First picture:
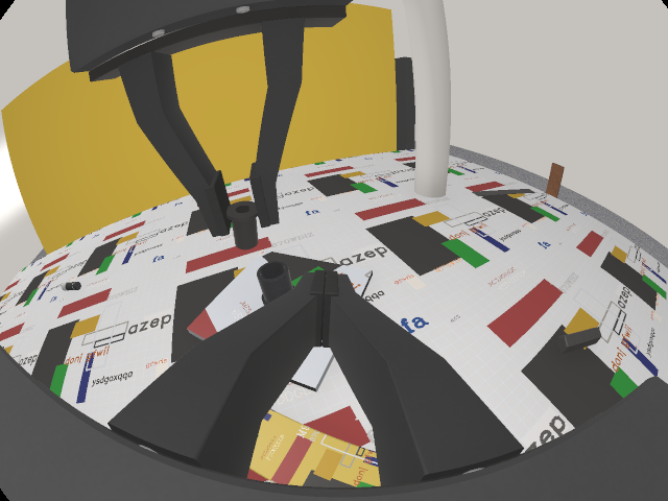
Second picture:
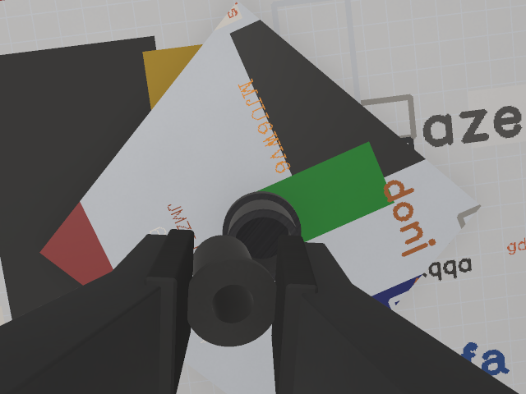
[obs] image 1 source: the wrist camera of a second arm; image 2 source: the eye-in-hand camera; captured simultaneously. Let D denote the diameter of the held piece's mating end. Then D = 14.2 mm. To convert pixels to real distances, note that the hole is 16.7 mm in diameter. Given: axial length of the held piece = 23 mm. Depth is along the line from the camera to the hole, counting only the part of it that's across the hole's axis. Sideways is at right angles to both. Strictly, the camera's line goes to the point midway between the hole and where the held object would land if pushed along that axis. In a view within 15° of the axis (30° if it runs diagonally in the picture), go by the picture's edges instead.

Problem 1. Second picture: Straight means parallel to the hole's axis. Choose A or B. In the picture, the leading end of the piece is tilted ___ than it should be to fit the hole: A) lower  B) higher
B

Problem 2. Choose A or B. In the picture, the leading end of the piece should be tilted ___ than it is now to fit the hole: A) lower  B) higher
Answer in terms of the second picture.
A

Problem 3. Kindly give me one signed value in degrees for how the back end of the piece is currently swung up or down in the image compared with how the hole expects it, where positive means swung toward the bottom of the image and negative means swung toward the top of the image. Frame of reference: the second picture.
+8°

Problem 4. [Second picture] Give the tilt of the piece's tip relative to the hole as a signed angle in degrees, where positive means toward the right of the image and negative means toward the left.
-8°

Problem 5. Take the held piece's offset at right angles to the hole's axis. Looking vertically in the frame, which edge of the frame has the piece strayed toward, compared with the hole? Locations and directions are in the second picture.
The top edge

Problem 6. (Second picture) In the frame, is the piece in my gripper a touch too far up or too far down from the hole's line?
up

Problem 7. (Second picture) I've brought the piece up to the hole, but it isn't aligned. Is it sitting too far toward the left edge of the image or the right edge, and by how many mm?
The left edge, 10.7 mm
